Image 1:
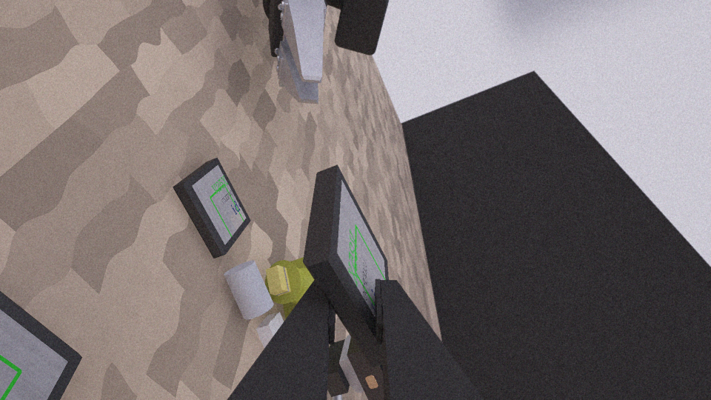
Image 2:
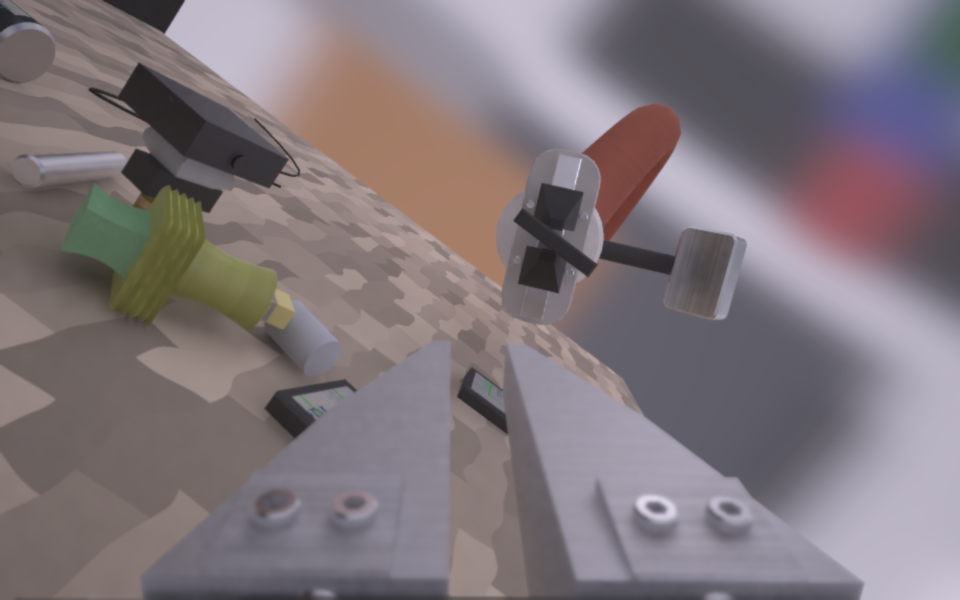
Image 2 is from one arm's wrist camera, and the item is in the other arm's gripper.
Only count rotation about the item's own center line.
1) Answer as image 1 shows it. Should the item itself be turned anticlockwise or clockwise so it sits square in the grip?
clockwise

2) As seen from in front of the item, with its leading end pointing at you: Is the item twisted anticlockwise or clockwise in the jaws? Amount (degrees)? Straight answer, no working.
23.7° clockwise

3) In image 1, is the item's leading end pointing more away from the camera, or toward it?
away
